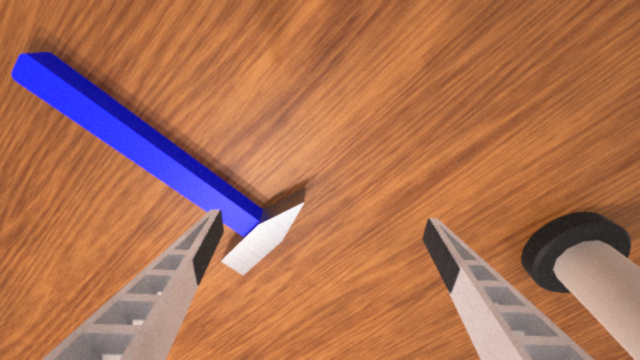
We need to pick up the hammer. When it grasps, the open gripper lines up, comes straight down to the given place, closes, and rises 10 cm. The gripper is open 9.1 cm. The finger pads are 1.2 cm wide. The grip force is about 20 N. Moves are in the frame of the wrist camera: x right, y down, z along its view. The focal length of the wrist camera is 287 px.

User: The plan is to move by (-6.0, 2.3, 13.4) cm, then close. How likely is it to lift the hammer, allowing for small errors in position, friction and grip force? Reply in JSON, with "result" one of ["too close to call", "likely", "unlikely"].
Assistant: {"result": "likely"}

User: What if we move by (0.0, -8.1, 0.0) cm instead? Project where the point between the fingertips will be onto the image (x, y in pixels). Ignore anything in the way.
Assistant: (325, 44)

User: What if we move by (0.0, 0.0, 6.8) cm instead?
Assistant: (322, 209)

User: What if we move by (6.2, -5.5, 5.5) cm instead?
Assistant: (420, 126)

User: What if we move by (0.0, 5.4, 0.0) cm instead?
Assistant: (325, 345)

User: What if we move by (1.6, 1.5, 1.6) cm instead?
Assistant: (355, 249)

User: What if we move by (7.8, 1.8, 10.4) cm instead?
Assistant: (419, 227)

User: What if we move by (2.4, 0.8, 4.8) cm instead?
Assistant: (361, 225)

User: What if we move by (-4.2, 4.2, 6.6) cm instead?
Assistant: (262, 271)
